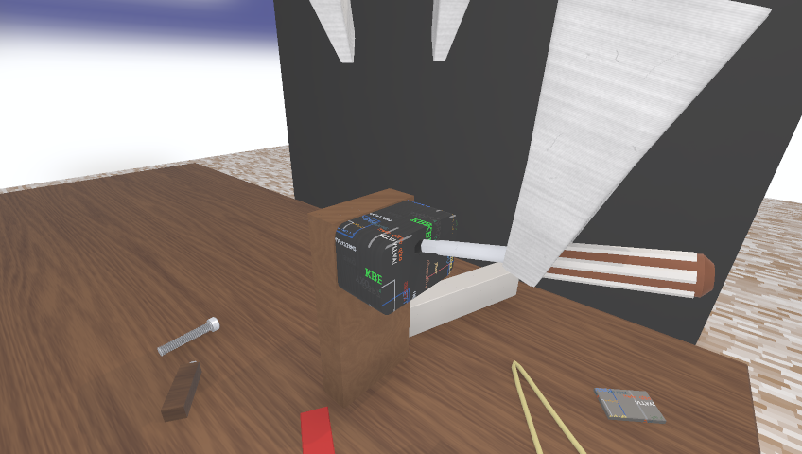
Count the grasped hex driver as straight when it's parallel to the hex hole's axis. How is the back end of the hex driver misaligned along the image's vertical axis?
Tilted up

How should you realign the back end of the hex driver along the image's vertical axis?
Tilt it down

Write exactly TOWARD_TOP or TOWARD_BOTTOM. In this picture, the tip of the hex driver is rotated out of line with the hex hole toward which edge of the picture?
TOWARD_BOTTOM

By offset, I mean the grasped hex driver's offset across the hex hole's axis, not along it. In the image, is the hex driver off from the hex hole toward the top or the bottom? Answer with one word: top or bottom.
top

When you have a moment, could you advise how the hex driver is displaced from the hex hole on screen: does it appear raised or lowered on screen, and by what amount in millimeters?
Raised, 1.8 mm

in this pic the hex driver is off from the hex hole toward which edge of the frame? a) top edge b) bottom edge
a
